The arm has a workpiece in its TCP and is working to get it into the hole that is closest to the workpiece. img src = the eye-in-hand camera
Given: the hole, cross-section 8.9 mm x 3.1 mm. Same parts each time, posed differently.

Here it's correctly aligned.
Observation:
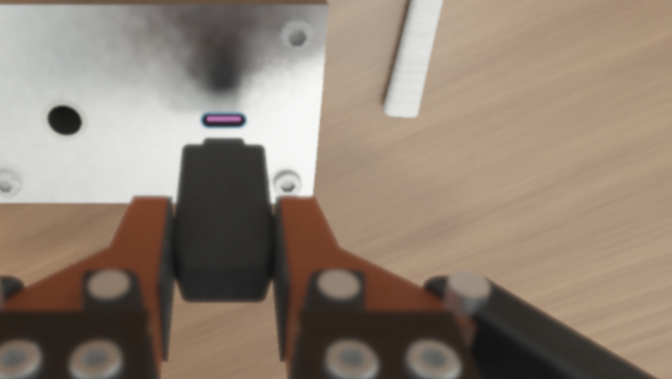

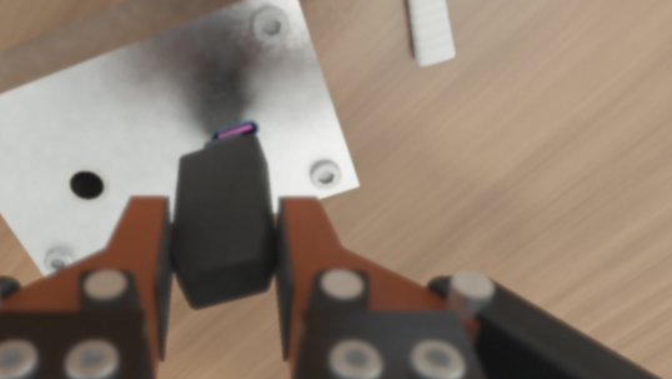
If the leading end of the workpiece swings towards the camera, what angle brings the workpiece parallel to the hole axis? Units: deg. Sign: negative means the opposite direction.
-1.3
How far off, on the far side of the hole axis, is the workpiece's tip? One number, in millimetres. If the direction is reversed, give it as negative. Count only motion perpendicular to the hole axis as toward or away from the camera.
+1
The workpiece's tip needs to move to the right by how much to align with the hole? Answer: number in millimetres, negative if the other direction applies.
+2
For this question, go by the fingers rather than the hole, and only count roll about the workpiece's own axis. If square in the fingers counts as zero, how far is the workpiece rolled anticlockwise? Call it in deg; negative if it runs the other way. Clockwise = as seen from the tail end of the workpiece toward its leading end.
+19.6
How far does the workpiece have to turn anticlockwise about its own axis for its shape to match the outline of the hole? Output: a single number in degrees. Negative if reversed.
+1.7
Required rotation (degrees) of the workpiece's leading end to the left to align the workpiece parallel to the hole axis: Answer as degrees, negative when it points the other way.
+0.2
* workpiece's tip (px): (223, 142)
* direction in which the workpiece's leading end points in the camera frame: [0.00, -0.55, 0.84]
